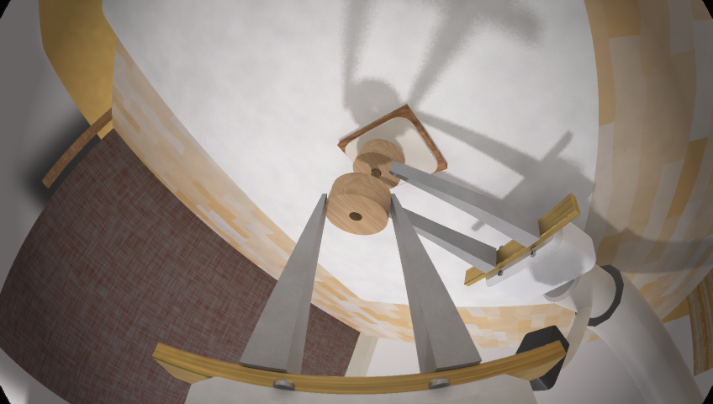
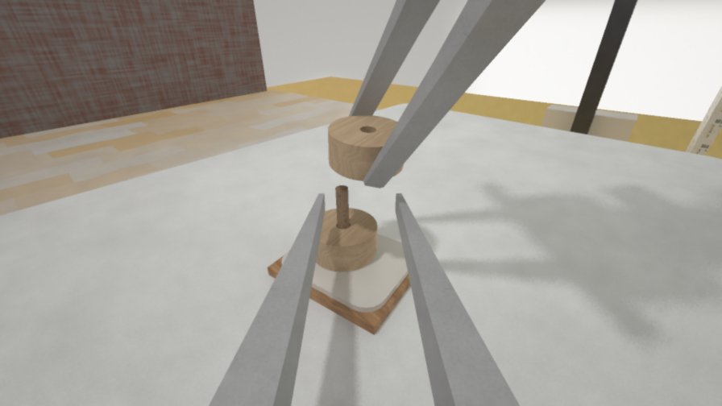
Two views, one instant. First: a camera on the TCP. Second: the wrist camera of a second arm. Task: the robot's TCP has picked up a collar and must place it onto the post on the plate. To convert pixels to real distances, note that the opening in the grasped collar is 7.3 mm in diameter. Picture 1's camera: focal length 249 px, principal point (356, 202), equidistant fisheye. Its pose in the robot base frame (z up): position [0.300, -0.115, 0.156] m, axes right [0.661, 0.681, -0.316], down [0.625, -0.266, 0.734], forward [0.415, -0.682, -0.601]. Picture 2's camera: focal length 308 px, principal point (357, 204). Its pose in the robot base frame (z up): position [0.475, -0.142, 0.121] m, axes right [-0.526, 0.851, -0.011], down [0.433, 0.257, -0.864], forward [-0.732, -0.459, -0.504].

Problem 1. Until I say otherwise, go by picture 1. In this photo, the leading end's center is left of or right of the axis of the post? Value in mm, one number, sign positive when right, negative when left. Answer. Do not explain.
-3.4
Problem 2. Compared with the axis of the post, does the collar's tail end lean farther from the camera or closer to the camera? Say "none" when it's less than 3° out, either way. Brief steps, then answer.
If it were straight, the collar would be seen about 51° from end-on
It's seen about 49° from end-on
Its tail end leans 51 - 49 = 2° closer to the camera, so its leading end points farther from the camera
=> none
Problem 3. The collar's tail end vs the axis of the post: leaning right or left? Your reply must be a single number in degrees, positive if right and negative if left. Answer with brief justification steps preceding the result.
Leading end at (361, 194)
10 mm back along its center line: (357, 208)
If it were straight, that would be at (355, 207)
The difference has a component of 1.9 px right
At about 1.82 px/mm, that's 1.9 / 1.82 = 1.0 mm
Its tail end leans asin(1.0 / 10) = 6° that way, so its leading end points left
=> +6
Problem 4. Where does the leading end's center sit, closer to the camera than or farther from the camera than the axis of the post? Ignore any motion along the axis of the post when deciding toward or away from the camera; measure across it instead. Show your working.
Picture 1: leading end at (361, 194), post at (367, 194)
Picture 2: leading end at (366, 161), post at (341, 188)
Let g be the gap along the axis, d the offset away from picture 1's camera, and s the offset to the right in picture 1
s ≈ -3.4 mm
In picture 1 it looks 1.6 mm out along the axis: 0.77 g + 0.64 d + 0.01 s = 1.6
In picture 2 it looks 11.9 mm across the axis (right is positive): -1.0 d - 0.05 s = 11.9
Solving: g = 11.9 mm, d = -11.7 mm
=> closer
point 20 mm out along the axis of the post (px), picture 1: (357, 218)
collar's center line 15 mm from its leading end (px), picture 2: (367, 131)
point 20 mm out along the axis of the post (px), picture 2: (340, 148)
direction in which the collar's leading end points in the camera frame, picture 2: [-0.03, 0.81, 0.59]
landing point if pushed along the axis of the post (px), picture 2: (366, 184)
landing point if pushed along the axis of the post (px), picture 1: (367, 180)
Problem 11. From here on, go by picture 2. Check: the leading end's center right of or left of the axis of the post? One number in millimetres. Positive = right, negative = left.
+11.7
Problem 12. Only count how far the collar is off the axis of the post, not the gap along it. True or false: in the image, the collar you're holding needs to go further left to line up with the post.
True
